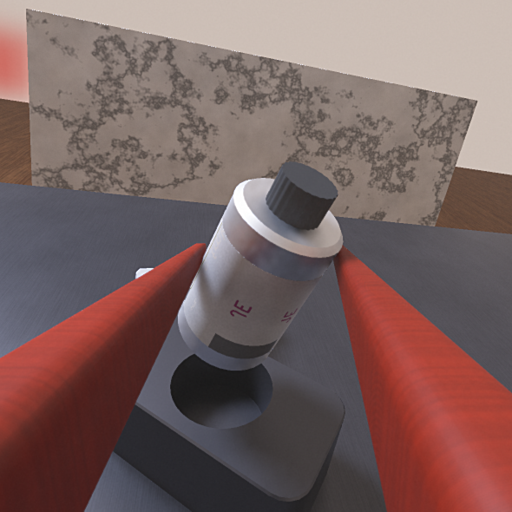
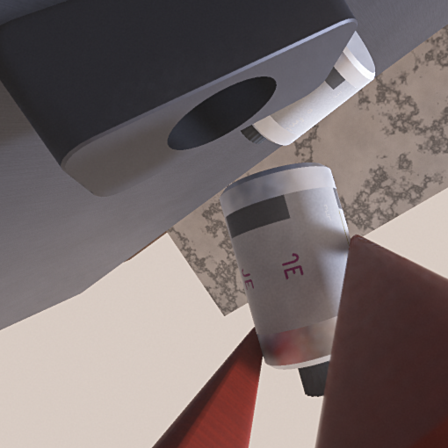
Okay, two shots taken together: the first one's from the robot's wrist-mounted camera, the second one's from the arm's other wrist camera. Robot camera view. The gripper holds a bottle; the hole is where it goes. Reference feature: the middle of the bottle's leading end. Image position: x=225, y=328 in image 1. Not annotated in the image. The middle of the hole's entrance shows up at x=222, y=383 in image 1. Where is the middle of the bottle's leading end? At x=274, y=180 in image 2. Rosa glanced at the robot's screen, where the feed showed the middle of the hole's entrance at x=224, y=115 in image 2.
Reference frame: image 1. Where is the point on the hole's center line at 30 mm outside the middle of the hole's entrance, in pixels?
x=233, y=322

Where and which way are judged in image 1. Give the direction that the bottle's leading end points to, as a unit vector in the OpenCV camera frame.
[-0.44, 0.78, 0.45]

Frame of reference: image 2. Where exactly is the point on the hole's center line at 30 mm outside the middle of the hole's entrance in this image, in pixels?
x=273, y=192

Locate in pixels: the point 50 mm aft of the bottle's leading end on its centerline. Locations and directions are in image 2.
x=315, y=323

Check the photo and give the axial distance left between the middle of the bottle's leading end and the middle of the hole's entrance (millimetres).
26.7 mm

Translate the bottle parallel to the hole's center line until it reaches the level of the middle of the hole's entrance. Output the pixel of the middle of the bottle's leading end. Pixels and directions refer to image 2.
x=230, y=111

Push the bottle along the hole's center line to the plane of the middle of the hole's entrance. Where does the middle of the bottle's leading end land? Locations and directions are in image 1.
x=217, y=381

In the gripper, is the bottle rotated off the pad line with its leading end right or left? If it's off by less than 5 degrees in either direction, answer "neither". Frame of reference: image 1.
Left

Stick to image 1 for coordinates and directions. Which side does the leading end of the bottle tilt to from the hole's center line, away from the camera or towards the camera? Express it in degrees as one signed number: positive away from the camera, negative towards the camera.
+10

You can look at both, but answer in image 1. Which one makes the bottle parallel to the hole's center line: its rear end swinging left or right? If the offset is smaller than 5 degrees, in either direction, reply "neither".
Left

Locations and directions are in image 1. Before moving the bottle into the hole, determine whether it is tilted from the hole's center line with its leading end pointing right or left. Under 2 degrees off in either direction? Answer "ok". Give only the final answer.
Left

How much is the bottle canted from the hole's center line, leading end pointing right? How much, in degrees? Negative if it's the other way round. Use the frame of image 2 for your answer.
+17

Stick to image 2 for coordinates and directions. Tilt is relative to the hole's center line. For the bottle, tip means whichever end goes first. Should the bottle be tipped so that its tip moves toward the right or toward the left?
Its tip should move toward the left.
